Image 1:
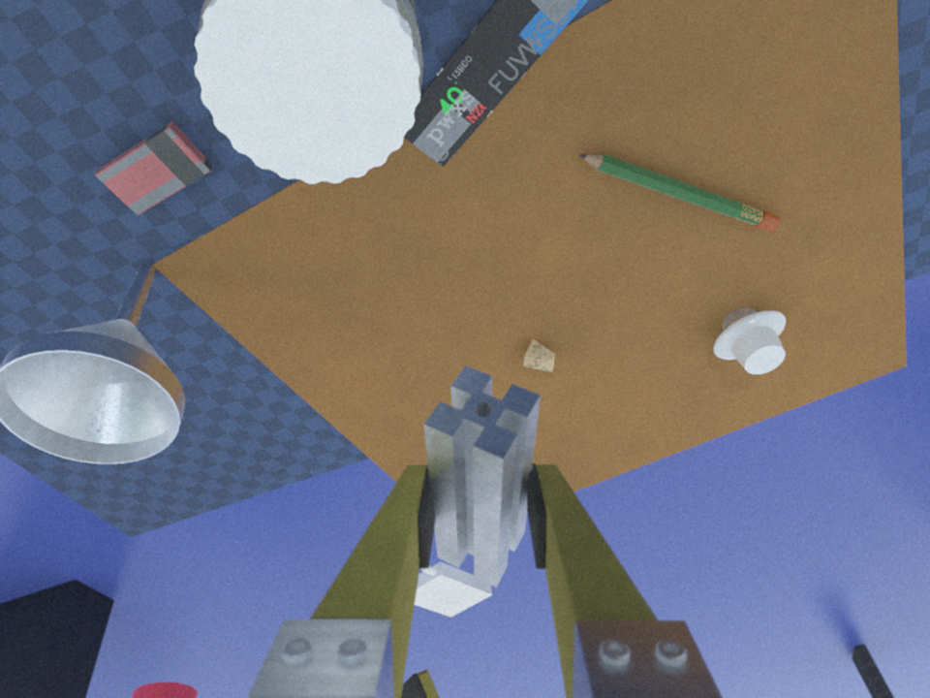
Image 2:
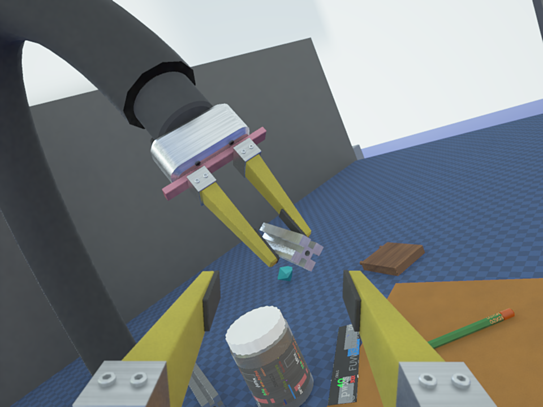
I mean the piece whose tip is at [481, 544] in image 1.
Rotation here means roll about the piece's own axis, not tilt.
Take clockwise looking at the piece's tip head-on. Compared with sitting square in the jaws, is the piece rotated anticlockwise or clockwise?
anticlockwise
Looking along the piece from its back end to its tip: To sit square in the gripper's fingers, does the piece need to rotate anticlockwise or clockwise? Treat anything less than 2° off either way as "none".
anticlockwise
